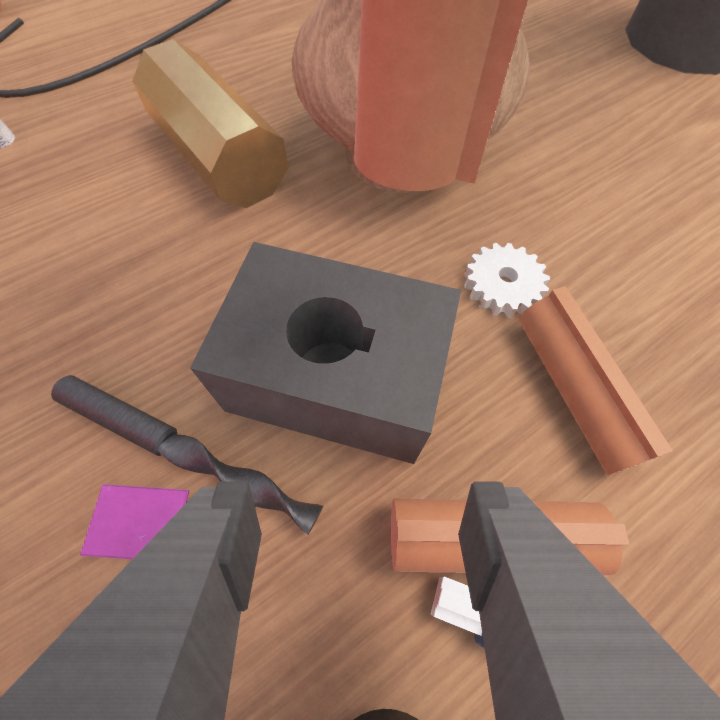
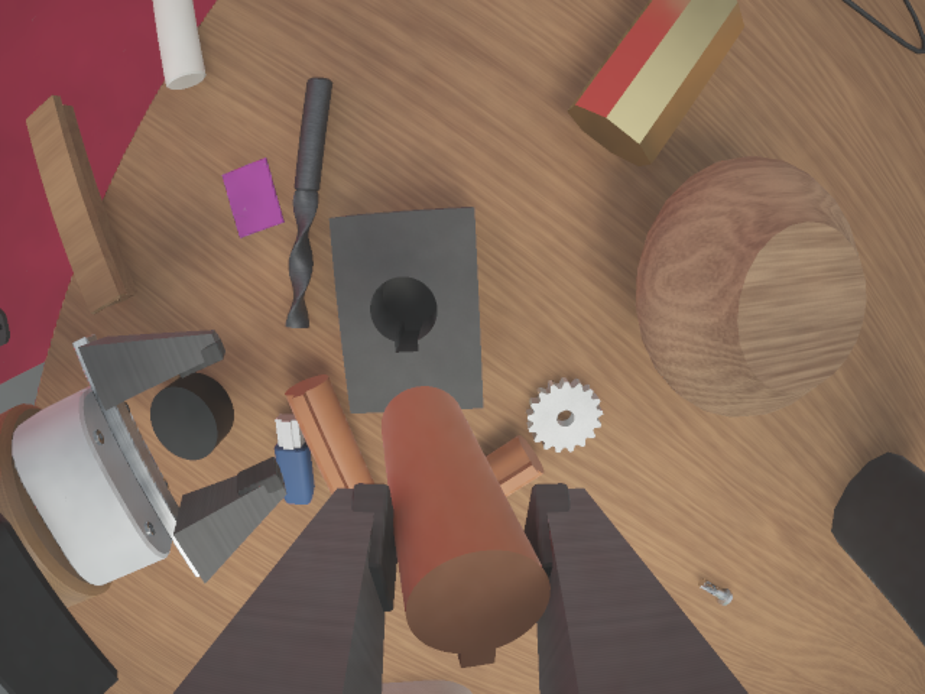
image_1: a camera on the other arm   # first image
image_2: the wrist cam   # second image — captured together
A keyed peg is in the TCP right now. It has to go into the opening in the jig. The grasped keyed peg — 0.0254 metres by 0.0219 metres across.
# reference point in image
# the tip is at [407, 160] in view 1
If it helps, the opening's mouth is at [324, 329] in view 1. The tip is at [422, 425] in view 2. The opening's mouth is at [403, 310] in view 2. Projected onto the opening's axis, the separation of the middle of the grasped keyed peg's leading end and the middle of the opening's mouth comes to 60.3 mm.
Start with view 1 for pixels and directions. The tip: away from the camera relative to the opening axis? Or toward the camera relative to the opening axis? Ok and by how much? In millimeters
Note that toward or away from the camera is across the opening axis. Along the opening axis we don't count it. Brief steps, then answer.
View 1: tip at [407, 160], opening at [324, 329]
View 2: tip at [422, 425], opening at [403, 310]
Let g be the gap along the axis, d the offset away from view 1's camera, and s the offset to the right in view 1
s ≈ 20.2 mm
In view 1 it looks 32.4 mm out along the axis: 0.51 g + 0.85 d - 0.12 s = 32.4
In view 2 it looks 24.5 mm out along the axis: 0.24 g - 0.7 d + 0.67 s = 24.5
Solving: g = 60.1 mm, d = 4.9 mm
Answer: 4.9 mm away
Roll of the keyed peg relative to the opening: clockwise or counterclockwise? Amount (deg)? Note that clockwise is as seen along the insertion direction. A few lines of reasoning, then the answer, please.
Across its tip, its midline runs from [348, 147] to [468, 174]
Matched to the opening, that would run from [347, 149] to [468, 172]
So it's rolled about 3° clockwise
Answer: 3° clockwise
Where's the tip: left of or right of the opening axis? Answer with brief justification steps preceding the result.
Tip at [407, 160], opening at [324, 329]
Gap along the axis ≈ 60.3 mm
Pushed straight in, it lands at [386, 317]
Its miss has a component of 61.8 px right
Scale that way ≈ 3.05 px/mm
Offset = 61.8 / 3.05 = 20.3 mm
Answer: right
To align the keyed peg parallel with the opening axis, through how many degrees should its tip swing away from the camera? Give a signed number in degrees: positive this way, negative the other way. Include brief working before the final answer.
Tip at [407, 160]
20 mm back along its center line: [424, 46]
If it were straight, that would be at [421, 56]
The difference has a component of 13.0 px away from the camera
At about 3.51 px/mm, that's 13.0 / 3.51 = 3.7 mm
Its rear end leans asin(3.7 / 20) = 11° that way, so its tip points toward the camera
Answer: 11
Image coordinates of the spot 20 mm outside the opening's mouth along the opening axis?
[320, 293]
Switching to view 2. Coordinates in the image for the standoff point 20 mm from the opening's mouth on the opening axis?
[396, 323]
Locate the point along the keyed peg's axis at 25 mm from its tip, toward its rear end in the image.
[436, 471]
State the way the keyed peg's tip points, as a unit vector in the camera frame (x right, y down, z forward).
[-0.19, -0.26, 0.95]
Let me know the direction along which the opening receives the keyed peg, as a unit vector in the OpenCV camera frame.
[0.00, -0.28, 0.96]
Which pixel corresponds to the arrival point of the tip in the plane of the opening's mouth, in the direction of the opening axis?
[434, 356]
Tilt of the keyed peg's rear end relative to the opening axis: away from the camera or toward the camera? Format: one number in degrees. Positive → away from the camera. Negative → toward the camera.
-4
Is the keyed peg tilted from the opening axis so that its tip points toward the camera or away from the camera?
away
